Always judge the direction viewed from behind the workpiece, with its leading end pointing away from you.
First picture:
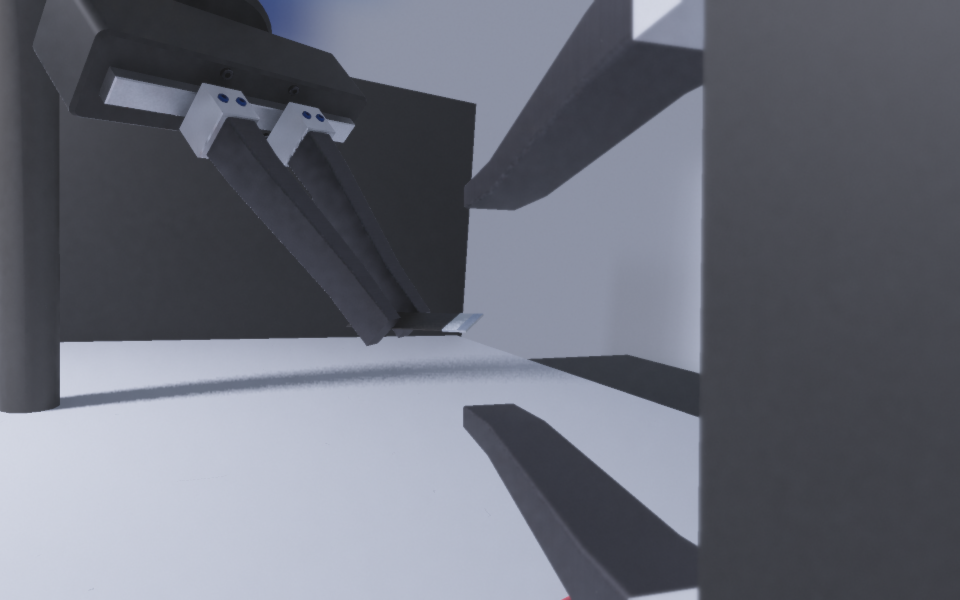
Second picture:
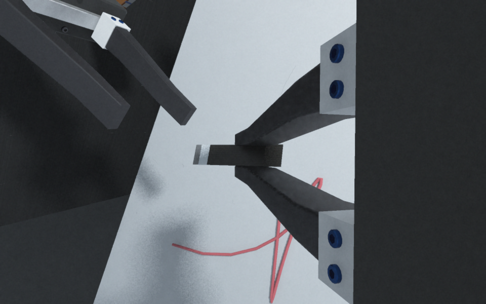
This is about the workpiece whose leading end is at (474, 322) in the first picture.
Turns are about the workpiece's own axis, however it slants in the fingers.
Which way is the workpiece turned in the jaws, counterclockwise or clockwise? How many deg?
Clockwise, 19°
